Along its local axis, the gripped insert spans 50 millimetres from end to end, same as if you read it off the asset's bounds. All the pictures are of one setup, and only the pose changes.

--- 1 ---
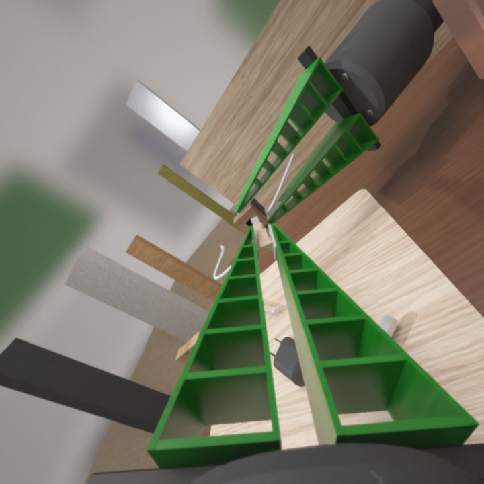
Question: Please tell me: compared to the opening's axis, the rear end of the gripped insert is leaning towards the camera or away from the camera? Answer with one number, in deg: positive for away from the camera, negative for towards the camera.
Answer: -4
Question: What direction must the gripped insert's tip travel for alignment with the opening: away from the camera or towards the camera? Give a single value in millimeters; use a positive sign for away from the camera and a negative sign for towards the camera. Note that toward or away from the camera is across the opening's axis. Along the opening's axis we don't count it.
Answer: +2.4
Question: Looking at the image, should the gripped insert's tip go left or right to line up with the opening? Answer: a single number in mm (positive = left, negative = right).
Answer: +3.8
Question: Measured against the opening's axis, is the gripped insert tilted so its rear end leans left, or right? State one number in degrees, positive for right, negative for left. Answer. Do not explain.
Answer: +6
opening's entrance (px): [250, 223]
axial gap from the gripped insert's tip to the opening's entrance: 1.1 mm

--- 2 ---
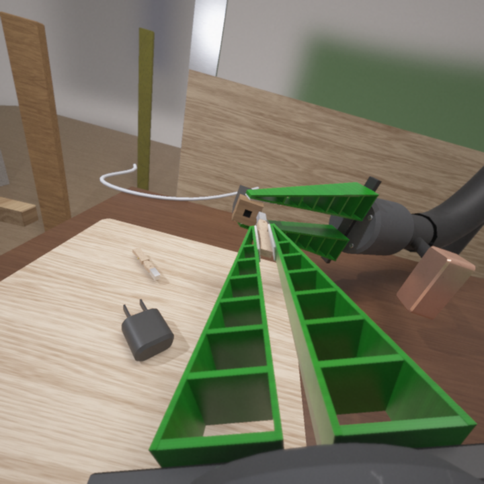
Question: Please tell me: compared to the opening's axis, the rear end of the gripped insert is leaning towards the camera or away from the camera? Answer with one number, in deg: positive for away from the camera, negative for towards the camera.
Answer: +2
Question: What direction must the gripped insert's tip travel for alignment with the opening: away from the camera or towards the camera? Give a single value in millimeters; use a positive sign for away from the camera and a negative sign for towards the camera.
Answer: -2.9
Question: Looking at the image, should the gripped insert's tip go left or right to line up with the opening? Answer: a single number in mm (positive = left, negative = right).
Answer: +10.3
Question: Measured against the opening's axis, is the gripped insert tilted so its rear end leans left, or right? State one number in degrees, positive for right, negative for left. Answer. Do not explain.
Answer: -1
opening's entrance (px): [247, 213]
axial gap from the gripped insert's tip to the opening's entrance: 0.3 mm
